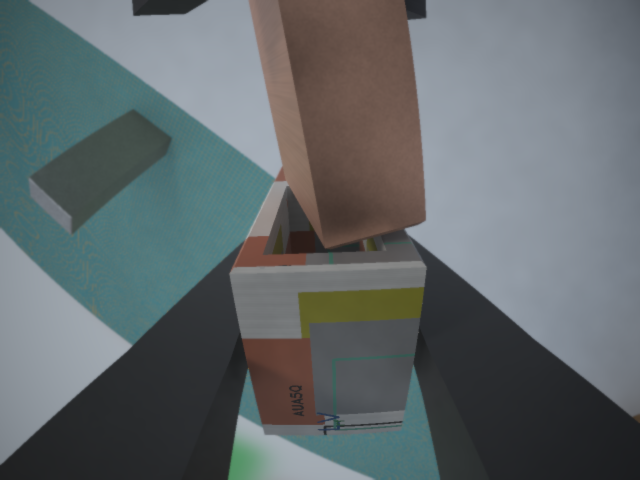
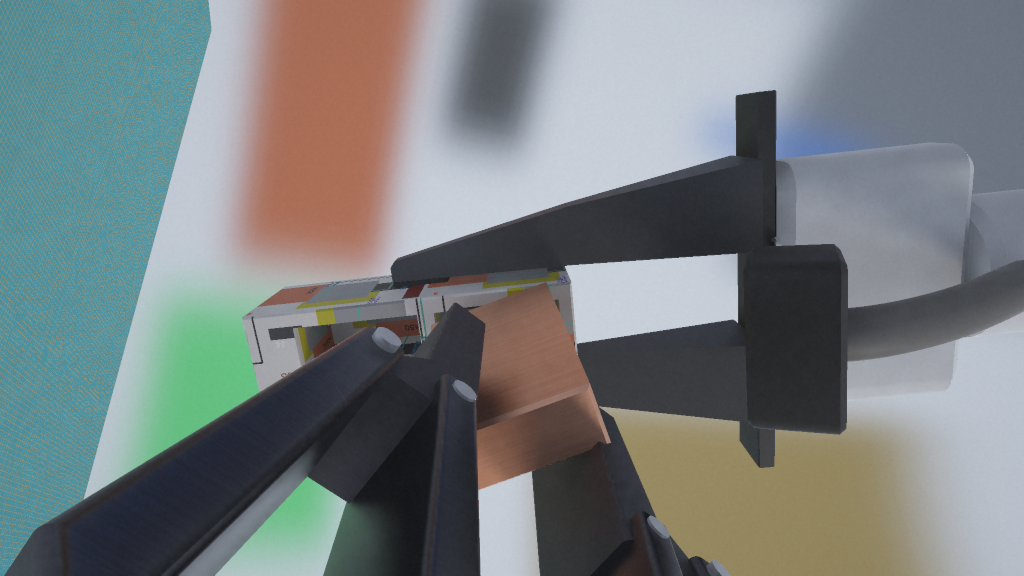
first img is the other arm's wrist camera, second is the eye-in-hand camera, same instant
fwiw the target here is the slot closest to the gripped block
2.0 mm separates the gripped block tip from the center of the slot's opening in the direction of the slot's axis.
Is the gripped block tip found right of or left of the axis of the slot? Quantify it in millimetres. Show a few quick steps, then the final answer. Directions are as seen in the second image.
Tip at (497, 324), slot at (499, 333)
Gap along the axis ≈ 2.0 mm
Pushed straight in, it lands at (497, 322)
Its miss has a component of 2.1 px left
Scale that way ≈ 3.15 px/mm
Offset = 2.1 / 3.15 = 0.7 mm
=> 0.7 mm left
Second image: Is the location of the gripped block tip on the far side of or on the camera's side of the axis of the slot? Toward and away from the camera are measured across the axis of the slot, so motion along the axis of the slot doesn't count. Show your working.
The second image: tip at (497, 324), slot at (499, 333)
The first image: tip at (341, 199), slot at (323, 209)
Let g be the gap along the axis, d the offset away from the second image's camera, and s the offset to the right in the second image
s ≈ -0.7 mm
In the second image it looks -2.8 mm out along the axis: 0.33 g + 0.94 d + 0.01 s = -2.8
In the first image it looks 1.9 mm out along the axis: 0.95 g + 0.05 d - 0.32 s = 1.9
Solving: g = 2.0 mm, d = -3.7 mm
=> Camera's side
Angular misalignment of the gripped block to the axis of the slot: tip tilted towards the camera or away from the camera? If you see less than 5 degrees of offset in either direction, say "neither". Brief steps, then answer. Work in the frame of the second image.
Tip at (497, 324)
50 mm back along its center line: (514, 415)
If it were straight, that would be at (494, 393)
The difference has a component of 22.5 px away from the camera
At about 3.91 px/mm, that's 22.5 / 3.91 = 5.8 mm
Its tail end leans asin(5.8 / 50) = 7° that way, so its tip points towards the camera
=> Towards
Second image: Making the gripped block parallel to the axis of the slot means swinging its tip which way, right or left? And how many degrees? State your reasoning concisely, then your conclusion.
Tip at (497, 324)
50 mm back along its center line: (514, 415)
If it were straight, that would be at (494, 393)
The difference has a component of 20.5 px right
At about 4.27 px/mm, that's 20.5 / 4.27 = 4.8 mm
Its tail end leans asin(4.8 / 50) = 6° that way, so its tip points left
=> 6 degrees right
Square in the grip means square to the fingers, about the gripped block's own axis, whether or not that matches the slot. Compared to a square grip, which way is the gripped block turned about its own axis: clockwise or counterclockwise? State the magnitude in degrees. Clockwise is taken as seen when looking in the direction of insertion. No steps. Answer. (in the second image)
32 degrees clockwise
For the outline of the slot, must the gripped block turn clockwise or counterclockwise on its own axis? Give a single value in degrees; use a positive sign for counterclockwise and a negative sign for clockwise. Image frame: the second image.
-14
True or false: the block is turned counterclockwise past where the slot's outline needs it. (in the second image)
True
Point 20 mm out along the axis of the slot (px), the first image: (319, 108)
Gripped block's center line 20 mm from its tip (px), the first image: (325, 99)
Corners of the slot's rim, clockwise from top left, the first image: (286, 186), (359, 183), (386, 250), (262, 254)
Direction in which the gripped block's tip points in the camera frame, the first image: [0.17, 0.86, 0.47]
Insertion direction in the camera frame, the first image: [0.04, 0.91, 0.41]
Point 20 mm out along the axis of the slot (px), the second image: (498, 357)
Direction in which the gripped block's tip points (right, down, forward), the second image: [-0.10, -0.37, 0.92]
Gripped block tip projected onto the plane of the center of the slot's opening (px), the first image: (341, 208)
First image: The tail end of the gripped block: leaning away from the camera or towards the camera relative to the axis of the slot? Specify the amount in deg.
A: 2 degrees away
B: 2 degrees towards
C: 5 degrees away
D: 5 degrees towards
D
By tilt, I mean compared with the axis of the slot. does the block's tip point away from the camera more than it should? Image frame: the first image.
yes
